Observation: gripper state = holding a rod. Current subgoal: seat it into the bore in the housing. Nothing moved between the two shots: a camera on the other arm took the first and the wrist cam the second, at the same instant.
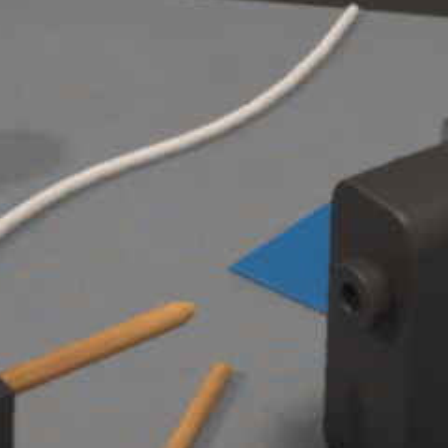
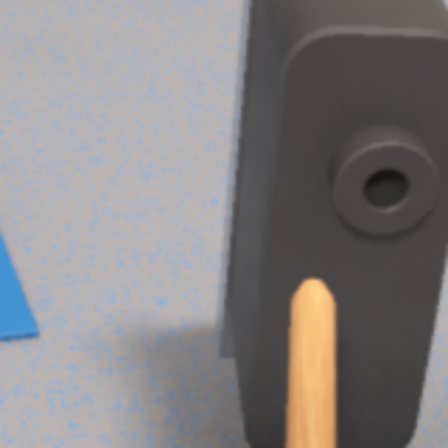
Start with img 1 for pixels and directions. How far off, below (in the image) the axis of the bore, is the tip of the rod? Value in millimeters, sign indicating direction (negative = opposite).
-12.1
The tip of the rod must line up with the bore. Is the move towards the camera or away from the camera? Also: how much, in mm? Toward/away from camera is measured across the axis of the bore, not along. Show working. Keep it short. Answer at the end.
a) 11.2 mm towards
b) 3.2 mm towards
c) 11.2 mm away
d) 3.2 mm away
Img 1: tip at (191, 308), bore at (350, 298)
Img 2: tip at (312, 288), bore at (386, 190)
Let g be the gap along the axis, d the offset away from img 1's camera, and s the offset downward in img 1
s ≈ -12.1 mm
In img 1 it looks 34.2 mm out along the axis: 0.85 g + 0.53 d + 0.01 s = 34.2
In img 2 it looks -14.1 mm across the axis (right is positive): -0.96 d + 0.28 s = -14.1
Solving: g = 33.4 mm, d = 11.2 mm
=> a
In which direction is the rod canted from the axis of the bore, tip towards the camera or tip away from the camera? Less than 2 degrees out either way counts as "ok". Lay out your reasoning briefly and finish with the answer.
If it were straight, the rod would be seen about 64° from end-on
It's seen about 74° from end-on
Its back end leans 74 - 64 = 10° away from the camera, so its tip points towards the camera
=> towards
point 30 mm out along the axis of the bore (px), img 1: (244, 344)
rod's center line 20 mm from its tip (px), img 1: (109, 342)
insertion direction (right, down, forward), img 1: [0.74, -0.24, 0.63]
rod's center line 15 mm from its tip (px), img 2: (311, 359)
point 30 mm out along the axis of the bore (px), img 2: (422, 289)
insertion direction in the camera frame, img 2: [-0.02, -0.51, 0.86]
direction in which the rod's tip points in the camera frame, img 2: [0.11, -0.59, 0.80]
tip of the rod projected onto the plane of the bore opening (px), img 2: (286, 177)
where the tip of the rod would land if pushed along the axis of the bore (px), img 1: (308, 261)
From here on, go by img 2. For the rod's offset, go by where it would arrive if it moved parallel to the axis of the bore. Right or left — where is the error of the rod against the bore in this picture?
Left
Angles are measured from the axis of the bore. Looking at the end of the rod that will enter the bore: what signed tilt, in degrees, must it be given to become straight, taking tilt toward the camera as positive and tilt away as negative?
-3°
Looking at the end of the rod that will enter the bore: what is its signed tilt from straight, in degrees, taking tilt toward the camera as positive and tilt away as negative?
3°
